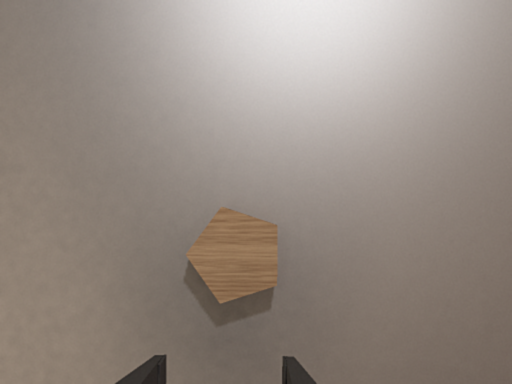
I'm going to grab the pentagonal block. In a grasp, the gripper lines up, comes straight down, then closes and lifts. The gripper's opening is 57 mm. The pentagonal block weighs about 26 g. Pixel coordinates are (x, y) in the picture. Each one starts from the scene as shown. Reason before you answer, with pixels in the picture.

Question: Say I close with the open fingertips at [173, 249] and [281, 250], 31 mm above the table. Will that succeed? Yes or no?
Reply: Way in: clear.
Between the pads: nothing. They close 6 mm short of it.
Answer: No

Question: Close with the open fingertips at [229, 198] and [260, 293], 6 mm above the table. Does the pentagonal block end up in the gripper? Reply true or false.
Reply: Way in: clear.
The fingers overlap it by 18 mm from their tips.
Width at the pads: 49 mm
Once gripped, the pads press on it head-on.
Weight: about 26 g
Center of mass: [237, 253], 5 mm horizontally from the middle of where it's gripped
The pads can hold that.
Answer: true

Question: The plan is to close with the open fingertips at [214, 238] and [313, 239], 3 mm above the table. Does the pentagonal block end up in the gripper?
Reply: Way in: a finger hits the pentagonal block at [210, 254].
Answer: No
